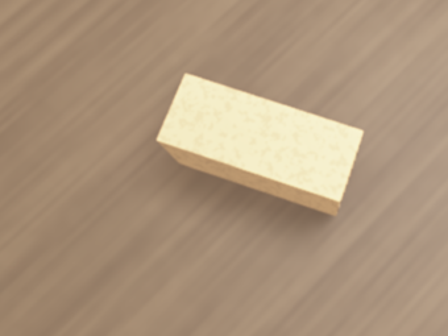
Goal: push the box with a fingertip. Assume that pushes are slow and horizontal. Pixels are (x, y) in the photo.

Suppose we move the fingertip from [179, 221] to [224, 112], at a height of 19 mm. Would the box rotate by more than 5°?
Yes.
